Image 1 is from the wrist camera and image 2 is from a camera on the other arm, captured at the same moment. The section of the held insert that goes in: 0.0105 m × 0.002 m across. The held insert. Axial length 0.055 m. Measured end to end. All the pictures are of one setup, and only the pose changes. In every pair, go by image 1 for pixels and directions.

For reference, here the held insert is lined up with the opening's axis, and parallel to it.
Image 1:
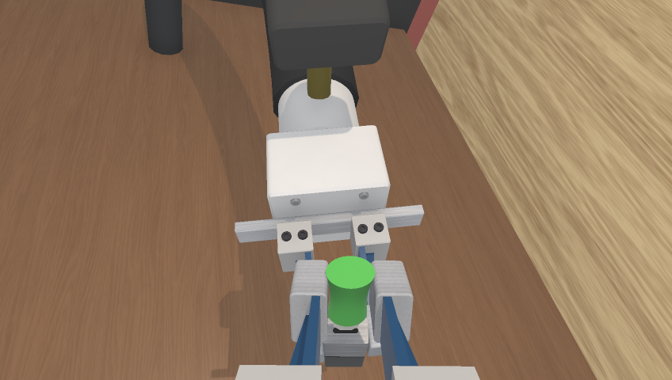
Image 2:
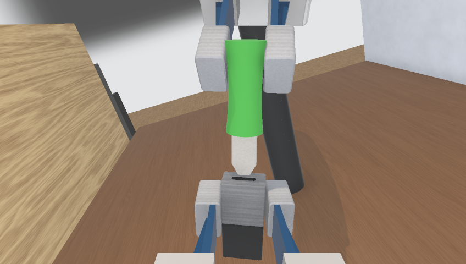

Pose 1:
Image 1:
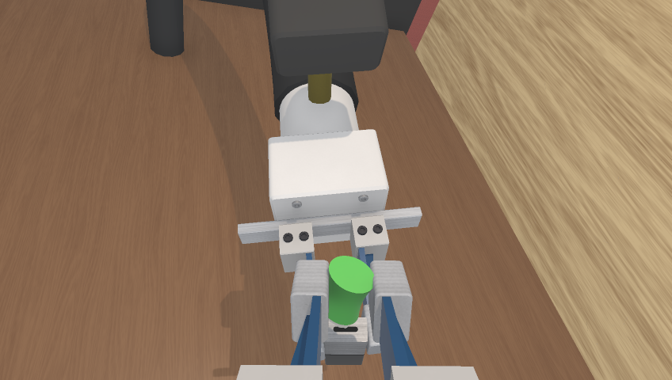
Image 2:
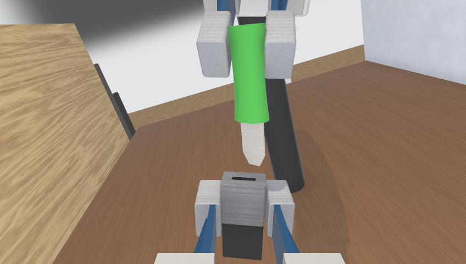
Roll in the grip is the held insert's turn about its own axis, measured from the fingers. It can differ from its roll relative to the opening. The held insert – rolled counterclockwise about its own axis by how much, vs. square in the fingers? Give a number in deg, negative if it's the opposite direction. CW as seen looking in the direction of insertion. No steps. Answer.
-29
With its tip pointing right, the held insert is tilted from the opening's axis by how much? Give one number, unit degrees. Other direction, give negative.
-5
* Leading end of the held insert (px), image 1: (335, 323)

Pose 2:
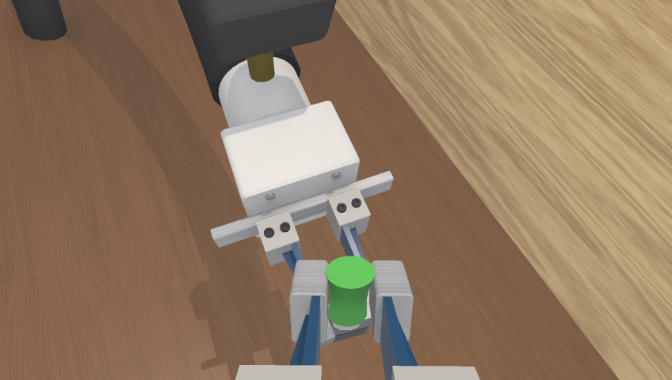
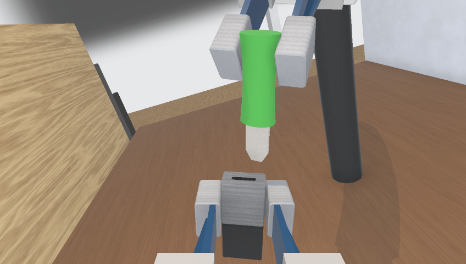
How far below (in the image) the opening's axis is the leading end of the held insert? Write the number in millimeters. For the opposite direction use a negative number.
8.8
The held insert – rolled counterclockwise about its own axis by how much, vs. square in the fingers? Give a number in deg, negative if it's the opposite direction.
0
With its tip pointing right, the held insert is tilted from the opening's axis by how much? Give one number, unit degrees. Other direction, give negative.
2
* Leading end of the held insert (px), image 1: (345, 328)
